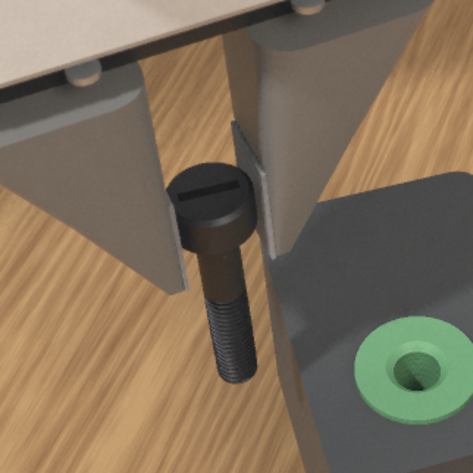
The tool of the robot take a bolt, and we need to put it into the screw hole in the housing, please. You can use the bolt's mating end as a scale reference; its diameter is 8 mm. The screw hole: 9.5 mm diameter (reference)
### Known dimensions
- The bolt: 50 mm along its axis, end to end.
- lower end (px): (237, 368)
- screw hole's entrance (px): (417, 366)
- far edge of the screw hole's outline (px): (414, 347)
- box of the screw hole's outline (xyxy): [393, 347, 440, 386]
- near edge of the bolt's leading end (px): (238, 384)
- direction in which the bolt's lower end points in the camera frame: [0.03, 0.74, 0.67]
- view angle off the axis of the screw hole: 36°
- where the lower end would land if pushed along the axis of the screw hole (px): (241, 392)
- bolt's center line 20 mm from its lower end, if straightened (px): (226, 302)
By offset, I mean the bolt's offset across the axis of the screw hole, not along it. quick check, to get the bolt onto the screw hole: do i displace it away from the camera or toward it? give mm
away from the camera, 2.0 mm
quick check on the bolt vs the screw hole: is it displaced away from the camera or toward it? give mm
toward the camera, 2.0 mm
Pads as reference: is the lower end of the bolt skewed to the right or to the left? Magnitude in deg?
0°
